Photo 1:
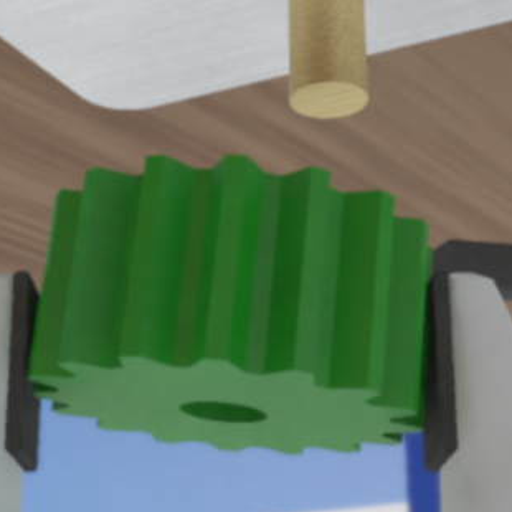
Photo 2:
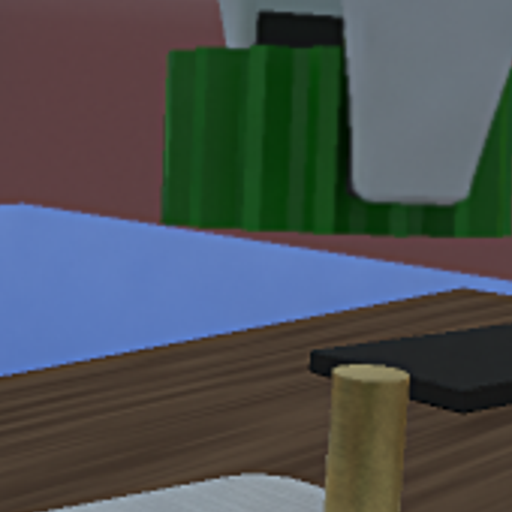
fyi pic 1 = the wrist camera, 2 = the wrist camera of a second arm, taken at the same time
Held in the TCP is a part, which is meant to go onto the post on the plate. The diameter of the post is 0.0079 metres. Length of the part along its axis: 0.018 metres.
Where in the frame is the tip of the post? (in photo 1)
[328, 100]
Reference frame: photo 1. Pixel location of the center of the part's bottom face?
[241, 235]
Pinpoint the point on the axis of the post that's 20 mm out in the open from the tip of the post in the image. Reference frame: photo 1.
[333, 289]
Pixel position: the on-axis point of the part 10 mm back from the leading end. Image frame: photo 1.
[231, 331]
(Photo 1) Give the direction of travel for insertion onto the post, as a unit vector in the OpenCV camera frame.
[0.00, -0.96, 0.28]
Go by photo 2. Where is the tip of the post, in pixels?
[371, 372]
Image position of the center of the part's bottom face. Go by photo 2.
[335, 229]
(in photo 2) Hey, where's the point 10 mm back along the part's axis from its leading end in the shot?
[339, 136]
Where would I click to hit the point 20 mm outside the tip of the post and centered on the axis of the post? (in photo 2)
[384, 179]
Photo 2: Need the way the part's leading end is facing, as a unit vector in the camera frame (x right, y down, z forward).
[-0.04, 1.00, -0.02]
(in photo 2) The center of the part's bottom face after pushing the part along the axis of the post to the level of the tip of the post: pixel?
[327, 355]
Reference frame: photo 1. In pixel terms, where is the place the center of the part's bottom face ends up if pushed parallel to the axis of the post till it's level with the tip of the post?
[241, 110]
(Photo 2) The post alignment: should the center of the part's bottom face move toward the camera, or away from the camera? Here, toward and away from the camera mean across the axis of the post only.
toward
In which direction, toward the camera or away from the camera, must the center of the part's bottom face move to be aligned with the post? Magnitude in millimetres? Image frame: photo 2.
toward, 7.6 mm
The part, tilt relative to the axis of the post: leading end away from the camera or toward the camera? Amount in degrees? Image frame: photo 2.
toward, 6°
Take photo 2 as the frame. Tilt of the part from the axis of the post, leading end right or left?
right
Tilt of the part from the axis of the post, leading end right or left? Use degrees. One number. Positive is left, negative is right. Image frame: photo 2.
-2
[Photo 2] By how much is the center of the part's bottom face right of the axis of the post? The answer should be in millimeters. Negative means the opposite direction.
-4.8
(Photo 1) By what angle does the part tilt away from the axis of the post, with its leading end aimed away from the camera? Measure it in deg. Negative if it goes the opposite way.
0
